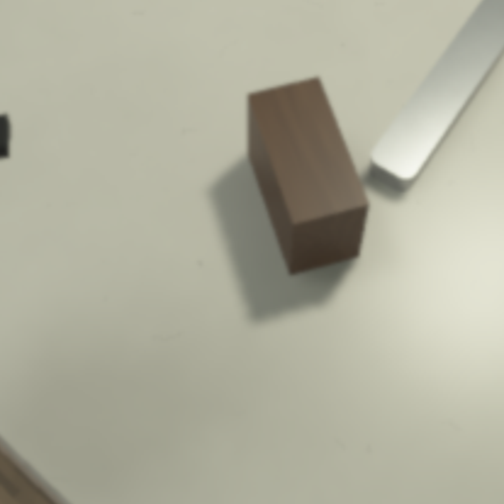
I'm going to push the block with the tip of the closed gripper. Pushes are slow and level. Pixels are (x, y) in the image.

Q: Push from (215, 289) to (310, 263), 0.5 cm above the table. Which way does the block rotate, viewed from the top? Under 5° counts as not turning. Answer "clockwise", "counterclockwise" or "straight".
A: counterclockwise
